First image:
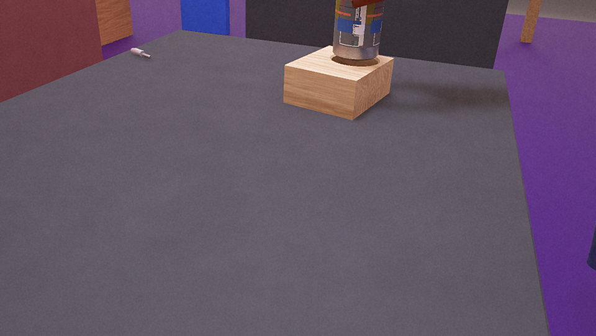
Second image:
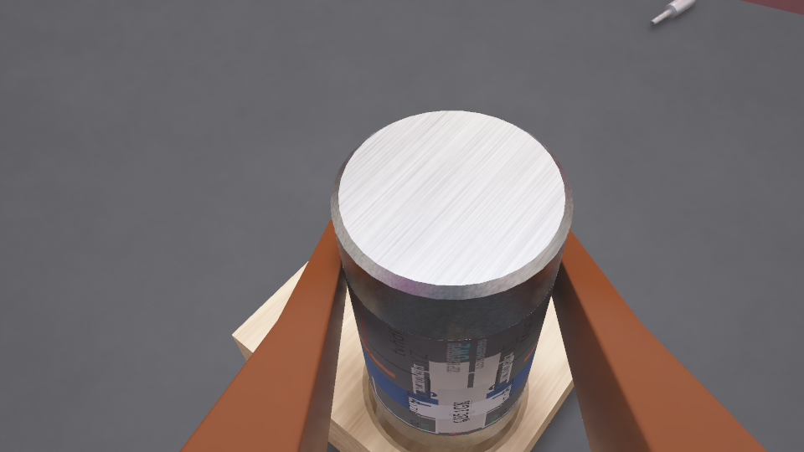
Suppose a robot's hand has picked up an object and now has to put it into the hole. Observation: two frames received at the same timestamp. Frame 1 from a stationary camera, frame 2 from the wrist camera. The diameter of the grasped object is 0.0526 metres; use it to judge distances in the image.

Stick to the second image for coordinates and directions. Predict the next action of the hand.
It's lined up and straight, so guide it straight in.
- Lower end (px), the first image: (355, 54)
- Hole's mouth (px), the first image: (354, 59)
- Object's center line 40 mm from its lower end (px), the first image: (358, 18)
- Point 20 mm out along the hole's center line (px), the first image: (356, 41)
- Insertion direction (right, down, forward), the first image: [-0.05, 0.88, 0.47]
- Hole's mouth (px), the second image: (445, 379)
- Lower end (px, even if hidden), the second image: (447, 372)
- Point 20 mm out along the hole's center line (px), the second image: (447, 356)
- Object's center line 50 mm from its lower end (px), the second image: (448, 300)
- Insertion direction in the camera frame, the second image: [0.02, 0.58, 0.81]
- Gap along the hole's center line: 5.7 mm
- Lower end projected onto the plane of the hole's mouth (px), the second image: (446, 379)
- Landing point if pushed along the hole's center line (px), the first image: (354, 58)
